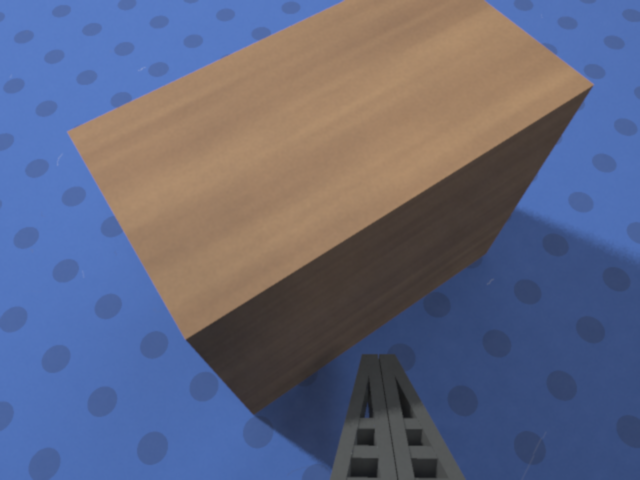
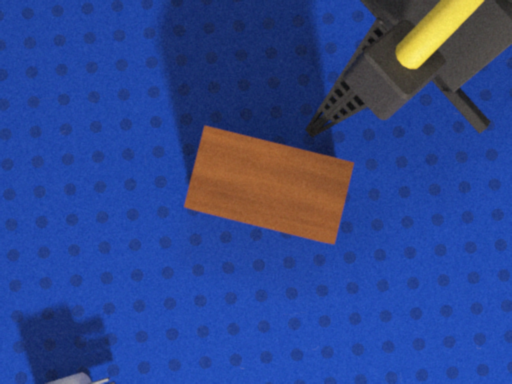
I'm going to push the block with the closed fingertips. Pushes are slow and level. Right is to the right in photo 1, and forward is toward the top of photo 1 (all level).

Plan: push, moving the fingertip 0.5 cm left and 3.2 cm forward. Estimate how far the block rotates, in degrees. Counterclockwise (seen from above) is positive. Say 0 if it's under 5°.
0
